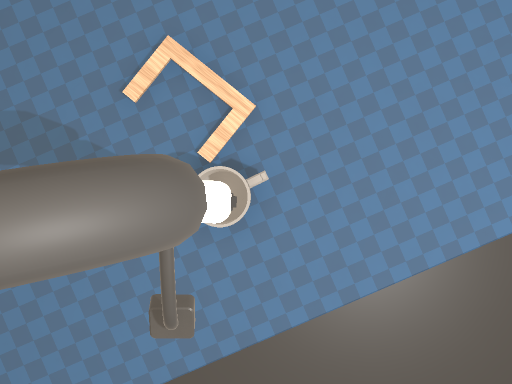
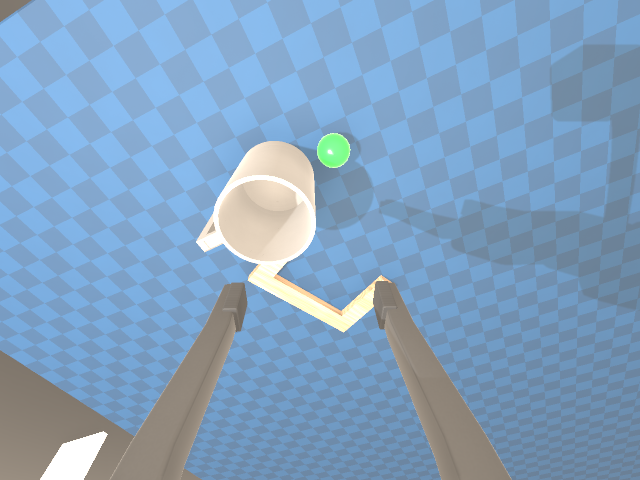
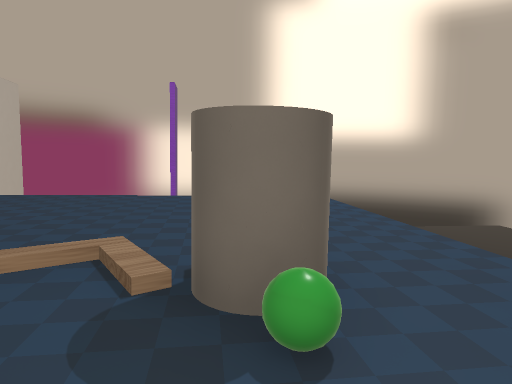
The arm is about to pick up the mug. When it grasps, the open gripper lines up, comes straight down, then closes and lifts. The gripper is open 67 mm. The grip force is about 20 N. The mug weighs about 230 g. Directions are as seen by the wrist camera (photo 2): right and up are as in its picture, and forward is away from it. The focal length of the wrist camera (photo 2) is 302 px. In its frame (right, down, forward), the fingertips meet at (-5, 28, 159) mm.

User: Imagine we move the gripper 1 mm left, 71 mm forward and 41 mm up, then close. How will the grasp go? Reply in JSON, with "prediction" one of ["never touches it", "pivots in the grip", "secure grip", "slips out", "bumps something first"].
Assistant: {"prediction": "never touches it"}

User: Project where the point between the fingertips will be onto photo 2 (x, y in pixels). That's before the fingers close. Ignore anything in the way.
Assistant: (312, 223)

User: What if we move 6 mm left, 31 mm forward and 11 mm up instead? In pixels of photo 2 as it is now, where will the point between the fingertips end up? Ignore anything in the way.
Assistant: (302, 266)

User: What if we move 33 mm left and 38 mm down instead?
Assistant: (248, 364)

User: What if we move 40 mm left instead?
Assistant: (234, 292)

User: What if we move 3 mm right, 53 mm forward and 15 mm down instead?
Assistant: (316, 300)

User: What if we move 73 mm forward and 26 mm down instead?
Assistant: (313, 309)

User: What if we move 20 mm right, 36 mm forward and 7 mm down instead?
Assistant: (342, 292)

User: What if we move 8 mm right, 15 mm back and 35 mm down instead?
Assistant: (326, 372)
